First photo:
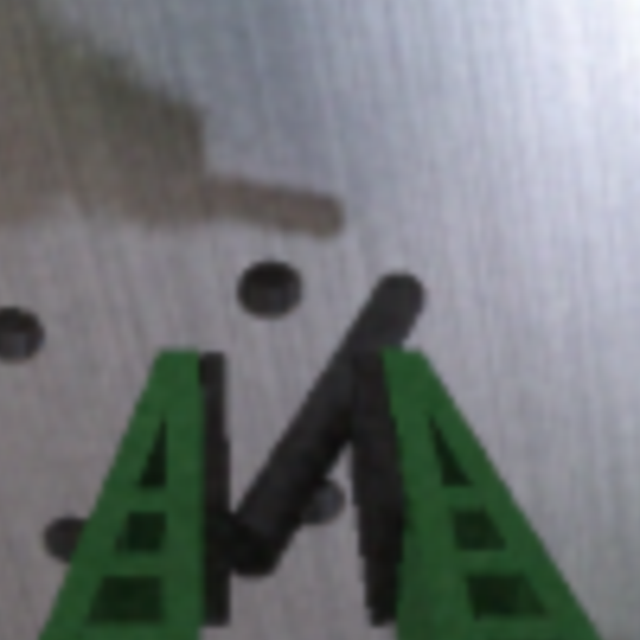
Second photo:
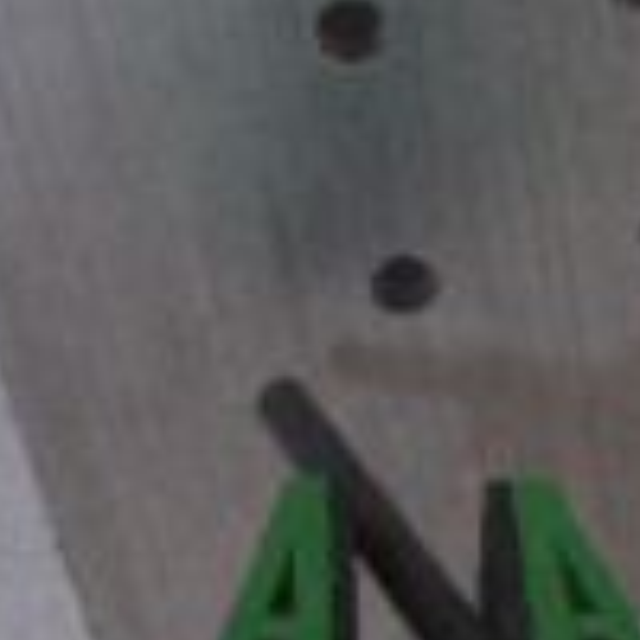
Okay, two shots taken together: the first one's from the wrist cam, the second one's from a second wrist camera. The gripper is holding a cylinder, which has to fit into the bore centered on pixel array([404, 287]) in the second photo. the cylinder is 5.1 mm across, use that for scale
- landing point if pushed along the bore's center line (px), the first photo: (388, 239)
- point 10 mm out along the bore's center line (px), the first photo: (274, 341)
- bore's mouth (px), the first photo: (270, 291)
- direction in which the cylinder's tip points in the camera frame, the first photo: [0.37, -0.35, 0.86]
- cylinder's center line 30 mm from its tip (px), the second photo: (416, 585)
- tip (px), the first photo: (400, 295)
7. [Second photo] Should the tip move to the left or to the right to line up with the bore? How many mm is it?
right, 11.8 mm
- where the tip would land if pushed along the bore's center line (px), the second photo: (283, 339)
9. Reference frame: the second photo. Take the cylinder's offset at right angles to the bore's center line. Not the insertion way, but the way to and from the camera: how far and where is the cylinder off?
5.5 mm too far from the camera
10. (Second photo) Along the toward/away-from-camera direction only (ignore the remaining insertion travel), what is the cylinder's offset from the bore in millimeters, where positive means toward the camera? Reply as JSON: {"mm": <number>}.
{"mm": -5.5}
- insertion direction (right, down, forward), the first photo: [0.00, -0.36, 0.93]
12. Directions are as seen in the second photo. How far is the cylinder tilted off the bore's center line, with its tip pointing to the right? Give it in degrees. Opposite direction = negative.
-22
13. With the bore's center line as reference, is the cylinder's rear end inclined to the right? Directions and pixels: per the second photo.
yes
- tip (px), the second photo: (281, 402)
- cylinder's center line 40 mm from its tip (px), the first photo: (254, 539)
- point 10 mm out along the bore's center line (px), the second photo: (408, 339)
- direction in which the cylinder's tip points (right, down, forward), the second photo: [-0.37, -0.39, 0.84]
